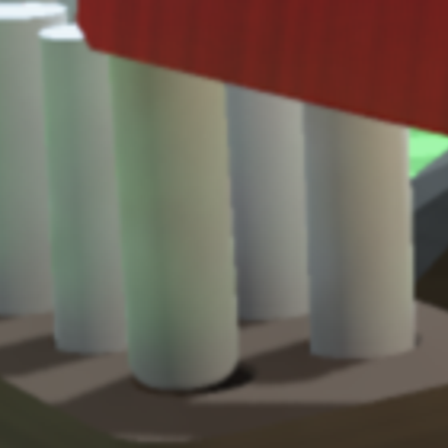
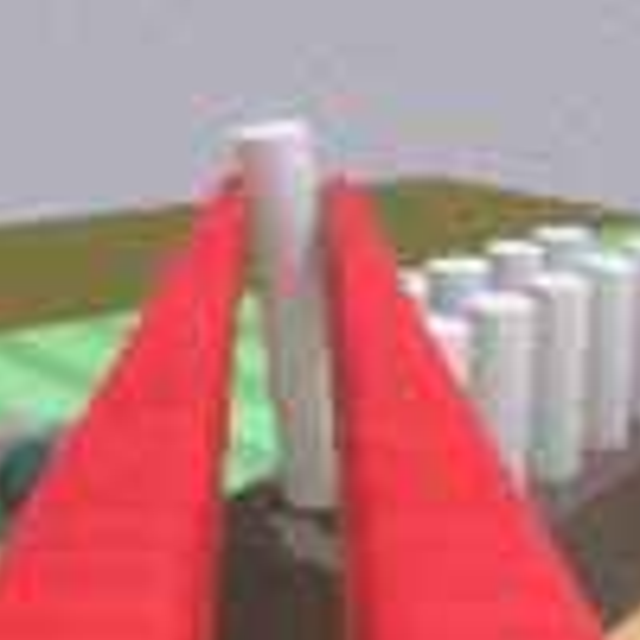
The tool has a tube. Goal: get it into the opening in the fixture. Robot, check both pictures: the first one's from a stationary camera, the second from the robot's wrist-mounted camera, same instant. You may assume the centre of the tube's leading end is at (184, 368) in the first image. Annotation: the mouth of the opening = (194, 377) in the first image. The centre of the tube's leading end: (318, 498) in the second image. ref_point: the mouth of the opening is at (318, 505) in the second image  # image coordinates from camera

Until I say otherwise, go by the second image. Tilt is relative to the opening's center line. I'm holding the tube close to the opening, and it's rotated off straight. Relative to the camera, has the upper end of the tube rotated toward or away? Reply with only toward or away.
toward

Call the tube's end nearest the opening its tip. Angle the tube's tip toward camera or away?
toward

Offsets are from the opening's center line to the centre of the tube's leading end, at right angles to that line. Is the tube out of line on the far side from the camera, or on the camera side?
On the far side from the camera, 1.0 mm.

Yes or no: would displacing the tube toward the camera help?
Yes

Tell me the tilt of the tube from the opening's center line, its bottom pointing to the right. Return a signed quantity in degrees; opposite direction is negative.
7.9

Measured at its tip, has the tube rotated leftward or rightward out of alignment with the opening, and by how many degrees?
Rightward, 7.9°

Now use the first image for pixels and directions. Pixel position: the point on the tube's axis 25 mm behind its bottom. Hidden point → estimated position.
(168, 111)

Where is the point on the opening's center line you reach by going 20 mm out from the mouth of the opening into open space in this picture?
(185, 164)

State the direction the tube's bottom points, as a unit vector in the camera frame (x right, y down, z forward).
[0.00, 0.96, 0.29]

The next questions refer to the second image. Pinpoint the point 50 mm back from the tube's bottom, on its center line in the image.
(275, 163)

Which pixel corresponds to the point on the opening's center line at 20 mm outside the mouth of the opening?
(322, 375)

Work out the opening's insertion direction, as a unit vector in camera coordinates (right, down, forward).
[-0.02, 0.99, 0.17]

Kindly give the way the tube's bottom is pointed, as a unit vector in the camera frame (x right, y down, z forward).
[0.12, 0.97, 0.21]

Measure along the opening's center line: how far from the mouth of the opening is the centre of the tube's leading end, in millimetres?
0.8 mm

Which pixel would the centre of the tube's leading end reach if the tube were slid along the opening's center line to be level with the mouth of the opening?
(318, 503)

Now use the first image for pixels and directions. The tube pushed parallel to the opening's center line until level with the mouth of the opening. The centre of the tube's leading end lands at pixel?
(184, 376)

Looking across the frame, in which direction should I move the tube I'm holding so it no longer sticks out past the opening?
To the right.
